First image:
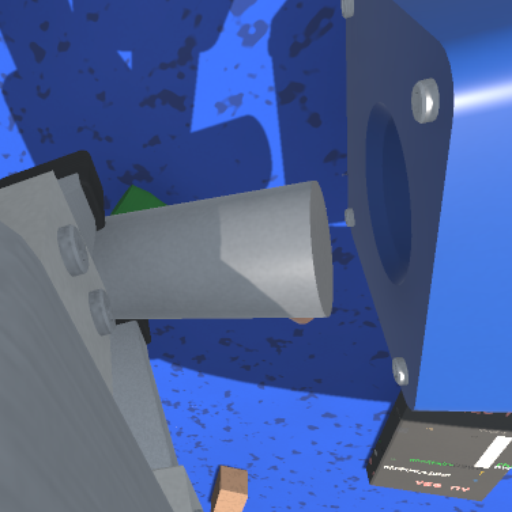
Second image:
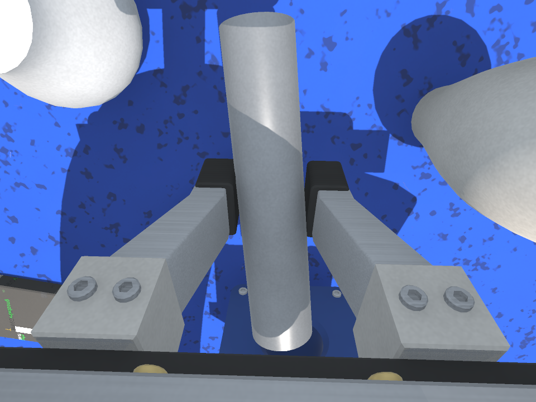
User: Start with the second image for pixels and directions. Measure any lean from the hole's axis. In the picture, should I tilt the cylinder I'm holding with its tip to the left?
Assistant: Yes
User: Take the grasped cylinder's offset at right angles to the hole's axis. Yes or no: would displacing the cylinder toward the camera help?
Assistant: No
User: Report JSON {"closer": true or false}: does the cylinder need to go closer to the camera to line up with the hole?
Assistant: {"closer": false}
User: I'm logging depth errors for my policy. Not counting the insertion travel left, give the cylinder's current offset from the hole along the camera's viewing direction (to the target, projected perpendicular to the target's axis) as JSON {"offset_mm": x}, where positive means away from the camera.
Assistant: {"offset_mm": -5.2}
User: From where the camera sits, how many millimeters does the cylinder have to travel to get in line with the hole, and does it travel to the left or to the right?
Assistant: 4.3 mm, to the right
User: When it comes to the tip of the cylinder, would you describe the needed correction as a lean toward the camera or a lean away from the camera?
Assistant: Away
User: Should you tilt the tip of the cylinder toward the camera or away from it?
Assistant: away
